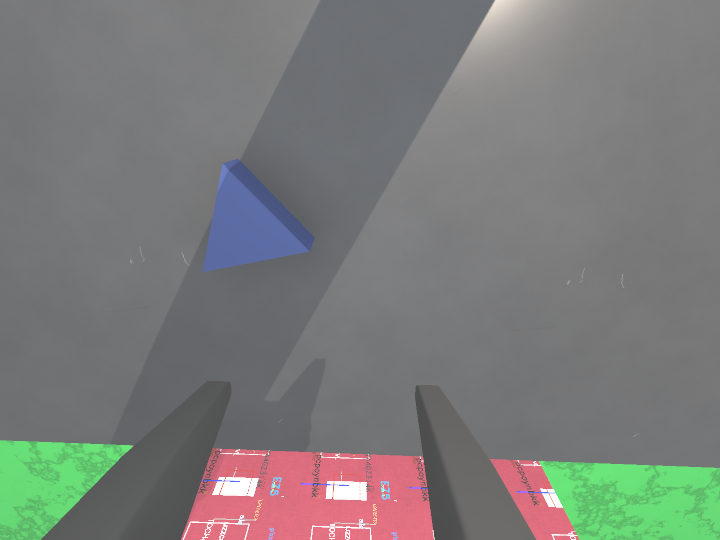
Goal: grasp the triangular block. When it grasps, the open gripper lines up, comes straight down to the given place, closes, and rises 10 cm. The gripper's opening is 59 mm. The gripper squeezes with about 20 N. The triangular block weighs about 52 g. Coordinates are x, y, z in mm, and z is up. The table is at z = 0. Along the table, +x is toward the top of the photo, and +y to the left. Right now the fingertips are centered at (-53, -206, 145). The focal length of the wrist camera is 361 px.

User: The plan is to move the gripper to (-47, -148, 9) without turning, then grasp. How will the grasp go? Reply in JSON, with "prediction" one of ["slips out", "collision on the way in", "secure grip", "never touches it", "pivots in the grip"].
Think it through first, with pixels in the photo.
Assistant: Open fingertips: (210, 238) and (299, 240)
Their height above the table: 9 mm
Way in: a finger hits the triangular block at (295, 252).
Answer: {"prediction": "collision on the way in"}
